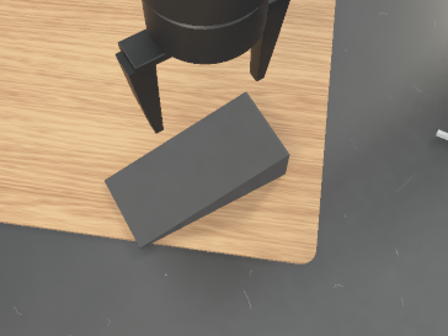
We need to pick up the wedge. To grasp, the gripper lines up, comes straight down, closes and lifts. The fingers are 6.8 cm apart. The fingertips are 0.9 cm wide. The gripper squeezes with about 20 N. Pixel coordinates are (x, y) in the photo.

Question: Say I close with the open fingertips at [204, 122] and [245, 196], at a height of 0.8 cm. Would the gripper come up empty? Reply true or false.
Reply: false
